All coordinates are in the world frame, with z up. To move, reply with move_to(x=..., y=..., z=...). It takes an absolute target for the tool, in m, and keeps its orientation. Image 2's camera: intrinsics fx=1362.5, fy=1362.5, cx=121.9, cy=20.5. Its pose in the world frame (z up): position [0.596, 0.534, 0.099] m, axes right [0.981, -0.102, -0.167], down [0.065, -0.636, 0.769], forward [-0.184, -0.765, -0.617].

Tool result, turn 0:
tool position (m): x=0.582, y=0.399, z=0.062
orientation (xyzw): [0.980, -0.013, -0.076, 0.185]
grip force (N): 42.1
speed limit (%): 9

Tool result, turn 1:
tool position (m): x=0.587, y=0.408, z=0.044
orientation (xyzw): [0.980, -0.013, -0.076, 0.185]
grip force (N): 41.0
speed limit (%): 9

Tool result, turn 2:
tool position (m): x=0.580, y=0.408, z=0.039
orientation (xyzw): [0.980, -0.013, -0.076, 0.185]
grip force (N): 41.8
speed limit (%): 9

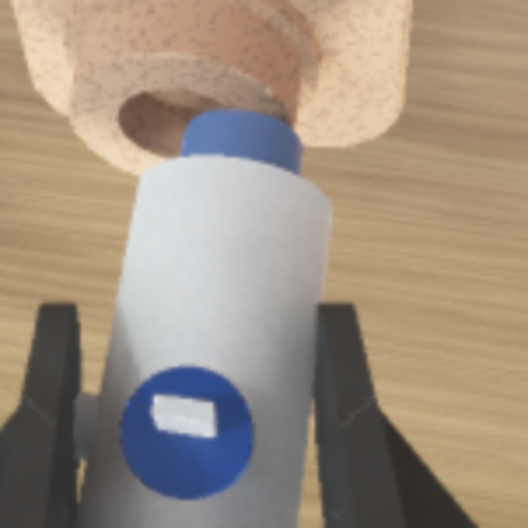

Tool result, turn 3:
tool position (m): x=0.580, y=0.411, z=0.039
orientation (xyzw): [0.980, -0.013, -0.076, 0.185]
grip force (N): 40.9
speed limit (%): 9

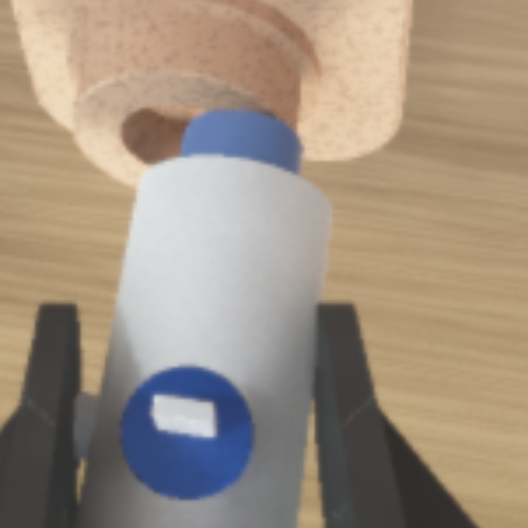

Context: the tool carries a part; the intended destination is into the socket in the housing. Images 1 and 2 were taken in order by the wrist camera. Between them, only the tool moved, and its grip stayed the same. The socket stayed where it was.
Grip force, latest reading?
40.9 N
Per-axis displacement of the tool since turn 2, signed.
x=0.000, y=0.003, z=0.000
